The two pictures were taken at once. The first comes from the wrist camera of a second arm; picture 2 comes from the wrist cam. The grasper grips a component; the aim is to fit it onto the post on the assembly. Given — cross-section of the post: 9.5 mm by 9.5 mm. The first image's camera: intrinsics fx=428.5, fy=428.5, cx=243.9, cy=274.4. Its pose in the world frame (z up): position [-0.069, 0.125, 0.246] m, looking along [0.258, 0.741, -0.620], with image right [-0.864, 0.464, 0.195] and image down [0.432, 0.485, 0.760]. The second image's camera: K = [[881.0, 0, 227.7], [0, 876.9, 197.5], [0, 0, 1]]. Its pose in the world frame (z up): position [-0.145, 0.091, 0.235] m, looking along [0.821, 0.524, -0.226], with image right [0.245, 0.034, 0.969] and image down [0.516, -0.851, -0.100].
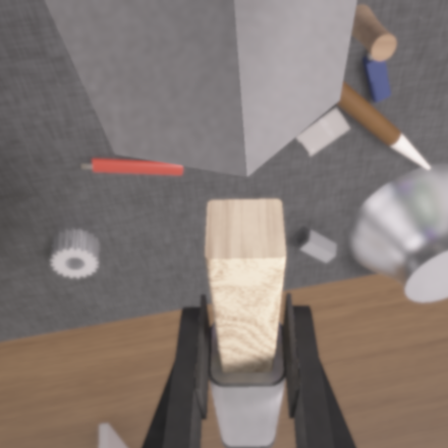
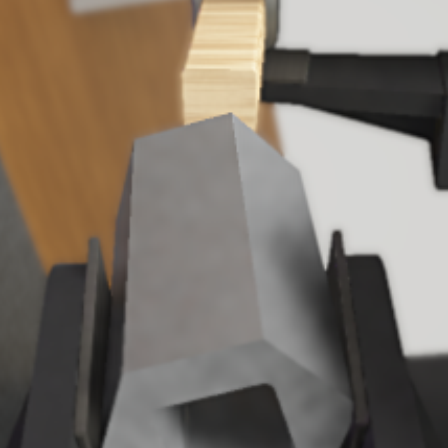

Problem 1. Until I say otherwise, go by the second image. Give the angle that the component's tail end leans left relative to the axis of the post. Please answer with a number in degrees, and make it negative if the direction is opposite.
-8

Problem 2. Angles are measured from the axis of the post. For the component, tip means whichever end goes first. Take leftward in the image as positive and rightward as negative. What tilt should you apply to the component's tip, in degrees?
-8°

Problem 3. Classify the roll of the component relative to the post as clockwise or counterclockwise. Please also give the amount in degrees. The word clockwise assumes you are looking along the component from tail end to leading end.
counterclockwise, 14°

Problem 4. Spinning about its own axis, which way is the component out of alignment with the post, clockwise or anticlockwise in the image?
It's out anticlockwise.

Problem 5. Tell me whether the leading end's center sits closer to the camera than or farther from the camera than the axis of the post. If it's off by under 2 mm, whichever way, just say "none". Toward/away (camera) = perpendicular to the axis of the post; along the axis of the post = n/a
farther

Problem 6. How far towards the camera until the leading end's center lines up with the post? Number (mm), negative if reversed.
+2.4

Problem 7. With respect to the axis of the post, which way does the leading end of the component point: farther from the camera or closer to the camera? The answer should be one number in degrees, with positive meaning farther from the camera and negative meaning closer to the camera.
-1

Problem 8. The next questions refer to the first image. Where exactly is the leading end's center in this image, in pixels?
(214, 86)

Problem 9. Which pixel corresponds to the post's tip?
(245, 227)

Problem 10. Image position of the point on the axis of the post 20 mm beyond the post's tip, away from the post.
(242, 71)

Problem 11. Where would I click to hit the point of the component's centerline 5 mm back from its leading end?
(206, 30)

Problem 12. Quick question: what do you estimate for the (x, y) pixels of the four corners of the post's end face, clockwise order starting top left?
(207, 200), (281, 198), (286, 258), (204, 259)

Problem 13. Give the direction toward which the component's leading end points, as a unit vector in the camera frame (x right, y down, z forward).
[0.05, 0.46, 0.89]

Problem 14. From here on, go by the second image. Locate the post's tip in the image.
(219, 103)

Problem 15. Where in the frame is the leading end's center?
(206, 193)

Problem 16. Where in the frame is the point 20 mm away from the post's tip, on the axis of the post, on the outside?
(205, 180)

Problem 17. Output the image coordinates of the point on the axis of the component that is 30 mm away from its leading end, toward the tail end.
(222, 389)

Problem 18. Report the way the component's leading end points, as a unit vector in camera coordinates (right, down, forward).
[-0.06, -0.56, 0.83]

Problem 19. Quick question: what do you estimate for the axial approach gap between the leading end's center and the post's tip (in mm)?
18.6 mm

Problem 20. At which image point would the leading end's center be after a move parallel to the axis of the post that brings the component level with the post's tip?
(219, 120)

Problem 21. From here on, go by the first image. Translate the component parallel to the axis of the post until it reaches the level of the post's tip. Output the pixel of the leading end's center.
(224, 227)

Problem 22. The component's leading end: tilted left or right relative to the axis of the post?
right

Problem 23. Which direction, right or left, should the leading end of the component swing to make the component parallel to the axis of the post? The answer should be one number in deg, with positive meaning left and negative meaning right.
+3

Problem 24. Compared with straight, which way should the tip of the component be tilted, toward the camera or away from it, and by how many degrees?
Toward the camera, 7°

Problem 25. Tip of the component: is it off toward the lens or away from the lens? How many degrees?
Away from the lens, 7°
